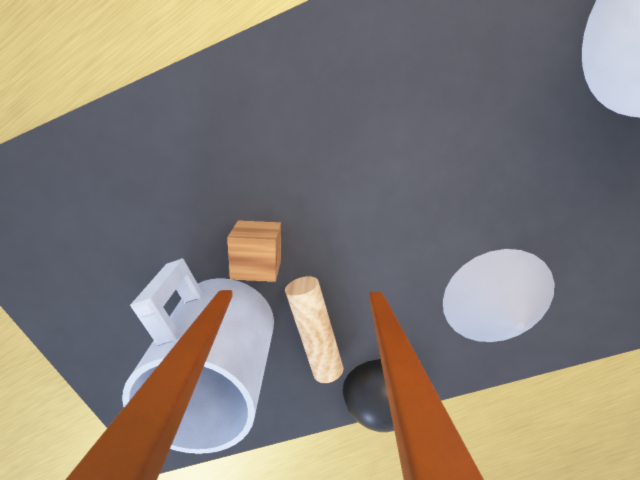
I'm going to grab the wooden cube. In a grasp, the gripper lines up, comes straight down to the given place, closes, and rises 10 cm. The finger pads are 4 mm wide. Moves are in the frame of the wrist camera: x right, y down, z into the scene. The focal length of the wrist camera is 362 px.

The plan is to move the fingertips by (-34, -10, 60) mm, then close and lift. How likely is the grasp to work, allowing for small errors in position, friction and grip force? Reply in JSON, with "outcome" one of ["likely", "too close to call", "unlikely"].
{"outcome": "too close to call"}
